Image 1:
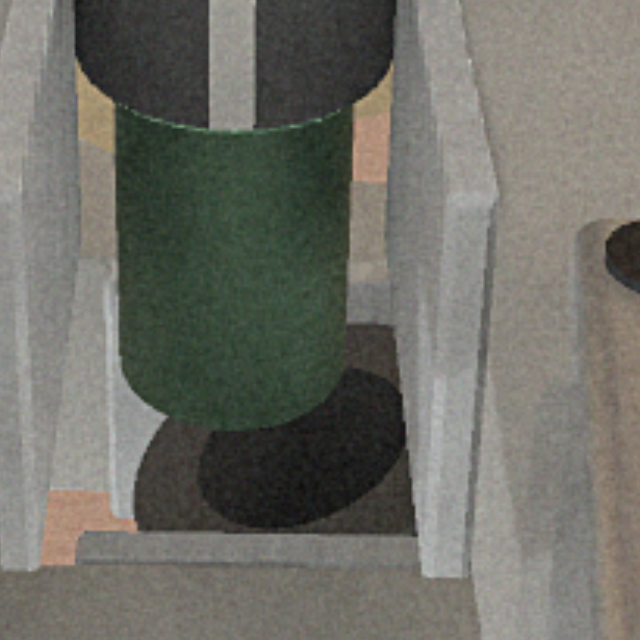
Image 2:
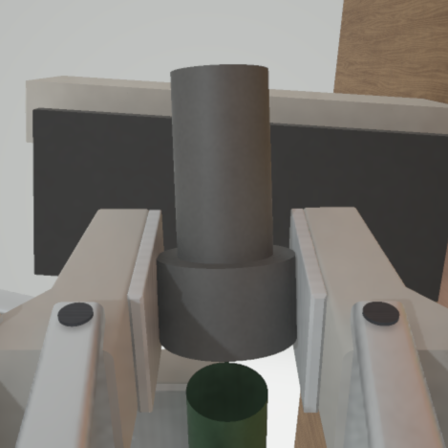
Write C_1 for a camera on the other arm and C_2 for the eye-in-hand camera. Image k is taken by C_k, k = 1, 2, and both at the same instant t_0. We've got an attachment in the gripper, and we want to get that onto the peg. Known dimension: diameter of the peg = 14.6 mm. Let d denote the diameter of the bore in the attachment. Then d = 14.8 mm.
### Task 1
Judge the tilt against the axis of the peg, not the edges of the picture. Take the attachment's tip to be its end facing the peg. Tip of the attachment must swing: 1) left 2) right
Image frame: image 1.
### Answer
2
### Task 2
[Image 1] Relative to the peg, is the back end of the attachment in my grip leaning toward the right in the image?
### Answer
Yes
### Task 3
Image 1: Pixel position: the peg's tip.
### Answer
(231, 352)
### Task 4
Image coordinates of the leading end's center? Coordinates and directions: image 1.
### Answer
(302, 444)
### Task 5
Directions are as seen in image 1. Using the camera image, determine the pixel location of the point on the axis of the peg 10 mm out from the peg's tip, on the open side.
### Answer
(231, 471)
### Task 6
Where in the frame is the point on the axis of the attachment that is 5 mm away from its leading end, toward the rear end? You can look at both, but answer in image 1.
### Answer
(326, 499)
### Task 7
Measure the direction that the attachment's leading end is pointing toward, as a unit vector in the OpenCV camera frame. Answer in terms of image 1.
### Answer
[-0.35, -0.86, -0.38]
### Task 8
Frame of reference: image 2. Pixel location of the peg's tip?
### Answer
(227, 390)
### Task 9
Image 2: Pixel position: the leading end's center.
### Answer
(228, 337)
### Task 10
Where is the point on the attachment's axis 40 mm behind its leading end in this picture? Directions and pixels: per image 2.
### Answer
(220, 110)
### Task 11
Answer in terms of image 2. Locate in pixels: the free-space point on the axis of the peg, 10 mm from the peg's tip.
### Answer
(226, 344)
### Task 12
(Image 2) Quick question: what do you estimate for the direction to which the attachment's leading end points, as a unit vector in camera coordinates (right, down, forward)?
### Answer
[0.04, 1.00, 0.08]
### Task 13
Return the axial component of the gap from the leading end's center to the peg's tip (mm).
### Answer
7.8 mm
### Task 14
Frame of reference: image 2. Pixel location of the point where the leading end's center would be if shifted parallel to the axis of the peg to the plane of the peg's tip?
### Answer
(228, 371)
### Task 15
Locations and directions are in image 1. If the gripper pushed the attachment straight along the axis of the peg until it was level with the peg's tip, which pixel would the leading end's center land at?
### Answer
(305, 351)
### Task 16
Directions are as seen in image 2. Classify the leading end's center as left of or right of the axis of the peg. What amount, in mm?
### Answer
Right, 0.3 mm
